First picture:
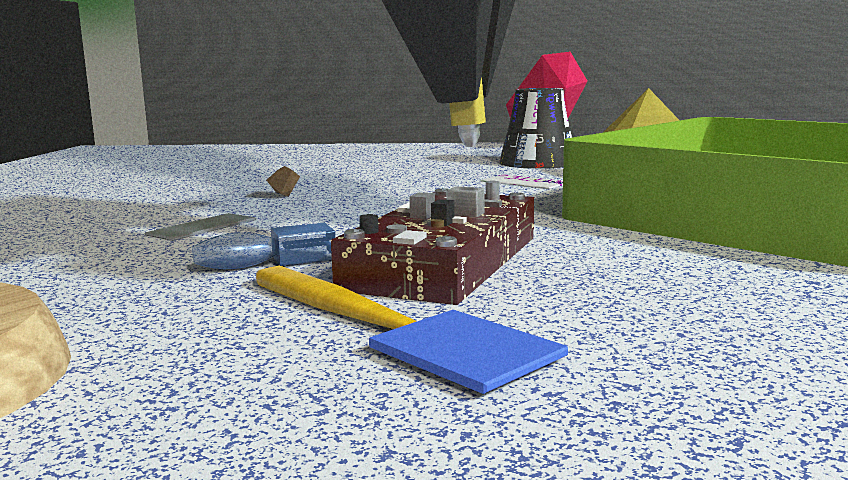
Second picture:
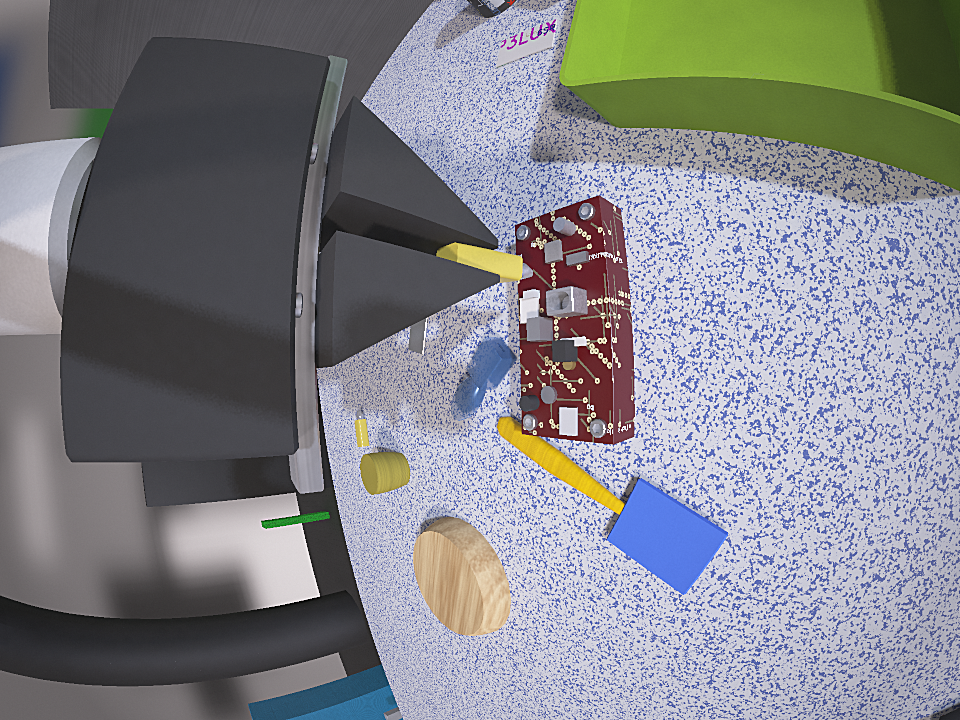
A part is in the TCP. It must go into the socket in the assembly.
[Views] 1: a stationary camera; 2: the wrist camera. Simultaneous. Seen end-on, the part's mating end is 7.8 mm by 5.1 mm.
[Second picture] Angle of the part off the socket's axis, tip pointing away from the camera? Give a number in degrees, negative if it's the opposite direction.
-5
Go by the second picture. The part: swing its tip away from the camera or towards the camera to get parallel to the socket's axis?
Away
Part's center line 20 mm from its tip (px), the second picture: (478, 264)
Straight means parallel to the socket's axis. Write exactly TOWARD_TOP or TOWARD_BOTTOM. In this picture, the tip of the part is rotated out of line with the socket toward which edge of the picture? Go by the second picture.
TOWARD_TOP
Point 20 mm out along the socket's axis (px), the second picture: (519, 293)
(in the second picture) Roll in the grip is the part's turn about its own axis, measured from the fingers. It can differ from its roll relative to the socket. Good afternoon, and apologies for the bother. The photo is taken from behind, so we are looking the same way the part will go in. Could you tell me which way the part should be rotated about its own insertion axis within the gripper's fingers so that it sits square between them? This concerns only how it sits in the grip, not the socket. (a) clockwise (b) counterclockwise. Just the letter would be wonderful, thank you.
b
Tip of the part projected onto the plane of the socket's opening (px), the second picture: (556, 280)
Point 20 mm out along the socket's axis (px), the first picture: (465, 132)
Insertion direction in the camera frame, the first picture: [0.02, 0.97, 0.24]
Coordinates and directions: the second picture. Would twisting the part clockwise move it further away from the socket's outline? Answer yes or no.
Yes
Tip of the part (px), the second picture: (529, 273)
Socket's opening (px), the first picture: (465, 188)
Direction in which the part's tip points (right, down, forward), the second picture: [0.80, -0.01, 0.59]
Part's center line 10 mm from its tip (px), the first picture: (467, 118)
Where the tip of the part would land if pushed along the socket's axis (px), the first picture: (470, 185)
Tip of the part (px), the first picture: (470, 146)
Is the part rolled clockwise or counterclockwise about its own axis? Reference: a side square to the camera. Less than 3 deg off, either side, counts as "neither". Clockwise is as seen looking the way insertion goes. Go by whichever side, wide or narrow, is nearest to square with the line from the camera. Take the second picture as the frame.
Counterclockwise
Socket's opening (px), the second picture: (558, 300)
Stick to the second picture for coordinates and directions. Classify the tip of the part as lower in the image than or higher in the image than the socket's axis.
Higher
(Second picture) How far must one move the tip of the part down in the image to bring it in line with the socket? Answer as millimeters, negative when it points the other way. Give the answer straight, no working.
+7
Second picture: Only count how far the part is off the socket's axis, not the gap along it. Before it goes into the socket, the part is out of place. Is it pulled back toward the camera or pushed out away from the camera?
Pushed out
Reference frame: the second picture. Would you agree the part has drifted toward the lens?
No
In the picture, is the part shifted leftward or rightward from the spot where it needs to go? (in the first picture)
It's shifted rightward.
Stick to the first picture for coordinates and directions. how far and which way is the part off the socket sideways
2 mm right
